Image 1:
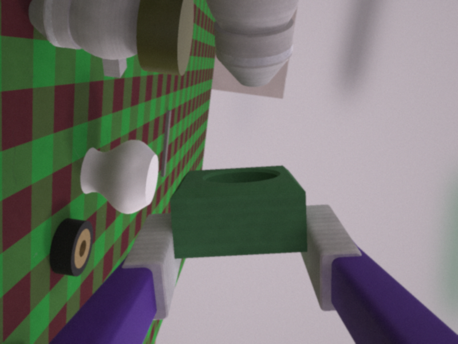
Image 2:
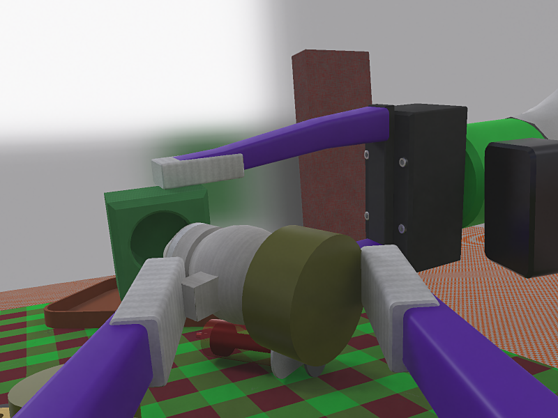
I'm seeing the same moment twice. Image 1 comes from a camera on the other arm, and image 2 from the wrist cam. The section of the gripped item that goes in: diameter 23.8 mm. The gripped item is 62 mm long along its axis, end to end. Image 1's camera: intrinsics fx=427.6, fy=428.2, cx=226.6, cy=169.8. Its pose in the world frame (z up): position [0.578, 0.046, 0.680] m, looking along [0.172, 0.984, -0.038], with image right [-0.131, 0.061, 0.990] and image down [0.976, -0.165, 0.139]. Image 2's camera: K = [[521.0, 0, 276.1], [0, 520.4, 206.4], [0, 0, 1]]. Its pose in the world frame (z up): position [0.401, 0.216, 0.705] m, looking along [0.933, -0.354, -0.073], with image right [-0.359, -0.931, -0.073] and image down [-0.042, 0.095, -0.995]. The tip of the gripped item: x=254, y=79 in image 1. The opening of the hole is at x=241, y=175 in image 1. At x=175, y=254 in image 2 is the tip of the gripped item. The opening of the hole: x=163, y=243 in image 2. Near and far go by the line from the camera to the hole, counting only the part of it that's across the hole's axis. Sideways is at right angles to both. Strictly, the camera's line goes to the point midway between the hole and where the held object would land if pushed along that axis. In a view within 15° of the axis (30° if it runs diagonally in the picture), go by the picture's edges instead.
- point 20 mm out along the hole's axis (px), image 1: x=238, y=115
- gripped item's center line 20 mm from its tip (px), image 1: x=253, y=17
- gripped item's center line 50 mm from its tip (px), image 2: x=294, y=289
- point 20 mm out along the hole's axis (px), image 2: x=172, y=259
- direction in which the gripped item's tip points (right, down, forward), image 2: [-0.76, -0.13, 0.63]
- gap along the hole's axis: 31.1 mm
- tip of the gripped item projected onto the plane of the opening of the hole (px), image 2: x=160, y=228
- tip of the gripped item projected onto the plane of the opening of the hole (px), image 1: x=258, y=173
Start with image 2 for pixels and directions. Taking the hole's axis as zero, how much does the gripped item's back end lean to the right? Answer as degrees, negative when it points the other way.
26
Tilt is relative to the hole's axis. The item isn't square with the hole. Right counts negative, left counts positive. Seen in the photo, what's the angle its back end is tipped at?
-26°
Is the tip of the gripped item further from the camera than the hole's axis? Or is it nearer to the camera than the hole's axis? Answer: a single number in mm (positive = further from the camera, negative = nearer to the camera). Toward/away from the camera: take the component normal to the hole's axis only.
-5.7
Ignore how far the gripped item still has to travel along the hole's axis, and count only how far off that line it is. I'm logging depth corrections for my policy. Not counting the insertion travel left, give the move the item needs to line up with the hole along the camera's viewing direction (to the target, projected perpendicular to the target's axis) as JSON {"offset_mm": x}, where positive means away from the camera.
{"offset_mm": 5.7}
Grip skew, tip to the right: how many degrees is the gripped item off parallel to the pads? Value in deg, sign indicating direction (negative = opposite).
-48
